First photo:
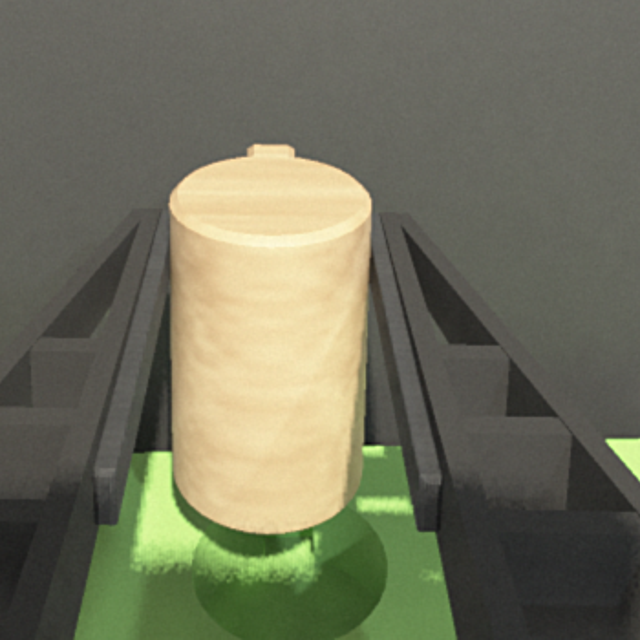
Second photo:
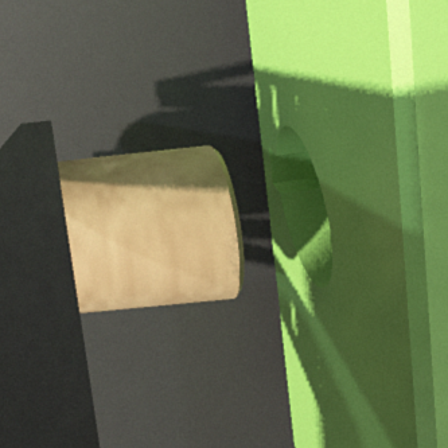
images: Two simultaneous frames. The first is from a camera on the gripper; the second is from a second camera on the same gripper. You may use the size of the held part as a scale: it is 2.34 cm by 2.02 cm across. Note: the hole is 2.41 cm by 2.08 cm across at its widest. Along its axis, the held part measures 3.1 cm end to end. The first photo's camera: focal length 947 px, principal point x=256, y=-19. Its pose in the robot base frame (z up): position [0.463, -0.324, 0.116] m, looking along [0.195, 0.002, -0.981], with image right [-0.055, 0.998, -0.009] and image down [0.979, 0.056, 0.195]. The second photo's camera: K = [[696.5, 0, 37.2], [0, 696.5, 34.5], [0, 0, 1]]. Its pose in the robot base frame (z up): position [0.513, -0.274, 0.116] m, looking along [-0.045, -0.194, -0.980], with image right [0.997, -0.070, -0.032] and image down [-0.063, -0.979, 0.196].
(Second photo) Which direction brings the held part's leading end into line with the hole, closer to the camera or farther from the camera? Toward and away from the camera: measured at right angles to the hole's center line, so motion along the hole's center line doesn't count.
closer

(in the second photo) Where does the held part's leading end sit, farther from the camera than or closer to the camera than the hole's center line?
farther

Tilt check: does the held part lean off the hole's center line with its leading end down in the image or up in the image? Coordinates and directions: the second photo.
down

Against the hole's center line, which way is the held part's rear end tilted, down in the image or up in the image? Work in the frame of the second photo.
up

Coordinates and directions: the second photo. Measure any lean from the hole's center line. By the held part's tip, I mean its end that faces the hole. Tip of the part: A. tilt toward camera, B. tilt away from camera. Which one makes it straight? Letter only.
A

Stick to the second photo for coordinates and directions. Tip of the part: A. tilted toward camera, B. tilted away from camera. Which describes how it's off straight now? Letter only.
B

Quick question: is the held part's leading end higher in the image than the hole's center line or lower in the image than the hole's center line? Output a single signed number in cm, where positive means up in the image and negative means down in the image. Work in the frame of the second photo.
-0.06
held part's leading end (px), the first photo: x=267, y=466
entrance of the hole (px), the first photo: x=289, y=562
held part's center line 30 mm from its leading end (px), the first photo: x=270, y=205
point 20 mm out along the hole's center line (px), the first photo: x=283, y=393
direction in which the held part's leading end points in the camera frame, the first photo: [-0.01, 0.98, 0.21]
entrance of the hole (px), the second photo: x=301, y=204
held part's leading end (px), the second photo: x=225, y=219
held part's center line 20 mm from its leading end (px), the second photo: x=79, y=233
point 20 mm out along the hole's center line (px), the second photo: x=150, y=225
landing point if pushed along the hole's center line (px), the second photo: x=296, y=209
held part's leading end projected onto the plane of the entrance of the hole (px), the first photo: x=270, y=544

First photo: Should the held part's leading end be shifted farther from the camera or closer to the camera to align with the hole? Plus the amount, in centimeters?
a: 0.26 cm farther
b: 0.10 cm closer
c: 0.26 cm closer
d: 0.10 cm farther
c

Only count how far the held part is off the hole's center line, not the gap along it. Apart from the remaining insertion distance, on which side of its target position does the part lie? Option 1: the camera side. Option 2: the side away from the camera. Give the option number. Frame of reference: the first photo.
2
